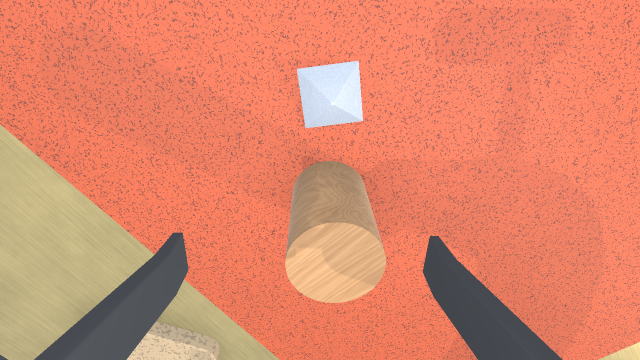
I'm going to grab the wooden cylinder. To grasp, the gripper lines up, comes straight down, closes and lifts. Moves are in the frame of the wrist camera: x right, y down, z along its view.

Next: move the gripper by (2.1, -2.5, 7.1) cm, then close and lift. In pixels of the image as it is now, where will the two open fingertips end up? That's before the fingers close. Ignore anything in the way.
(262, 188) and (425, 191)

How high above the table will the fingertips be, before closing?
6.0 cm

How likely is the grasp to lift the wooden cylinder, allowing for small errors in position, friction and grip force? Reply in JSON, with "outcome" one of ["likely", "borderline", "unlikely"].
{"outcome": "unlikely"}
